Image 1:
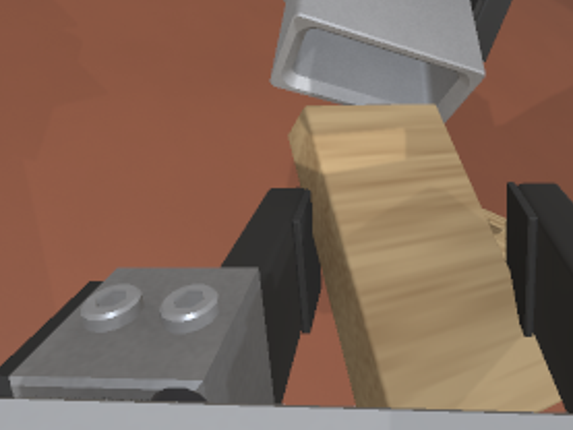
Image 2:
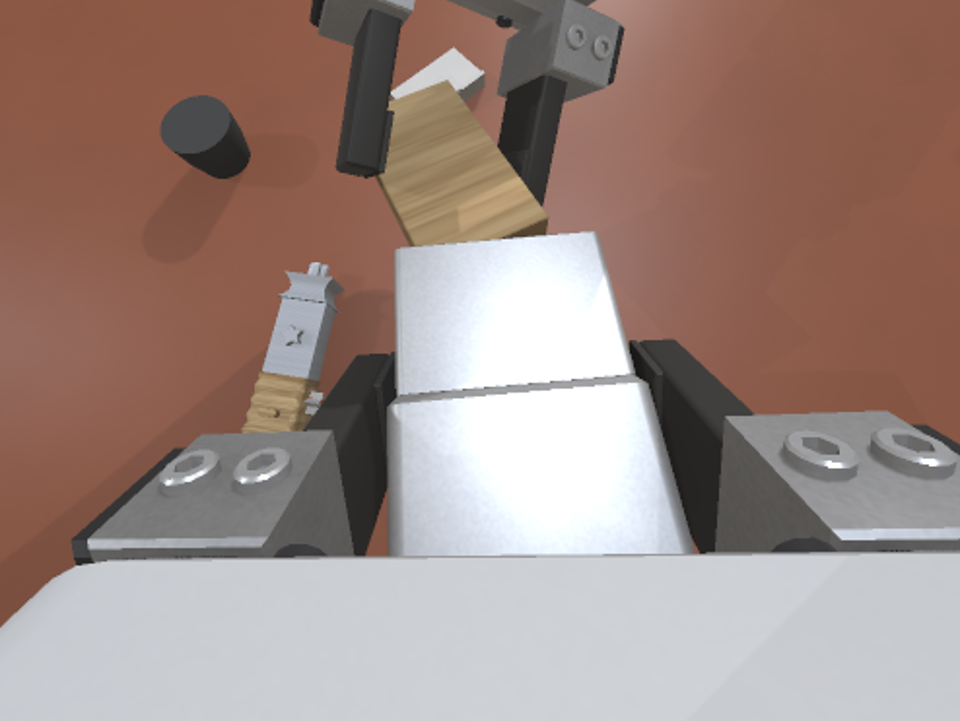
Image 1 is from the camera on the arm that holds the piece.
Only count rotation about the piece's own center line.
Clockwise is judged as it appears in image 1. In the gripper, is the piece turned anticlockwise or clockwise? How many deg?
30° clockwise
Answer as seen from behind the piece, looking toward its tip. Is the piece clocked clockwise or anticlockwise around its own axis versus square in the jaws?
Clockwise
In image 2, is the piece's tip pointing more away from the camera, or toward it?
Toward
